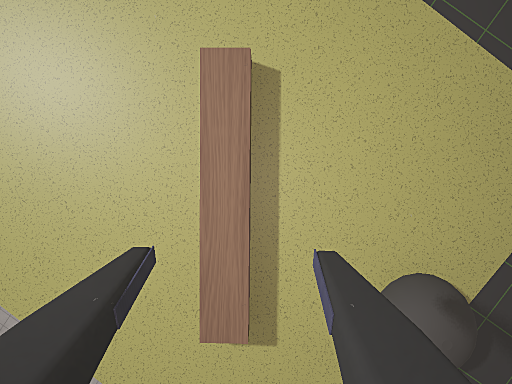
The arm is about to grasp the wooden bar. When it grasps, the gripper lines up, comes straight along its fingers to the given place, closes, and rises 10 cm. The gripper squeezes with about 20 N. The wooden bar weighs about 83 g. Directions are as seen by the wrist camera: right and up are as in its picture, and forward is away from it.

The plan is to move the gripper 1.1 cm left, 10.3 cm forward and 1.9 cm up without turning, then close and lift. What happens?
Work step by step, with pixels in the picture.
Open fingertips: [186, 197] and [269, 199]
Their height above the table: 0.7 cm
Way in: clear.
The fingers overlap it by 1.7 cm from their tips.
Width at the pads: 3.1 cm
Once gripped, the pads press on it head-on.
Weight: about 83 g
Center of mass: [226, 197]
The pads can hold that.
Answer: It's held firmly, and lifts cleanly.
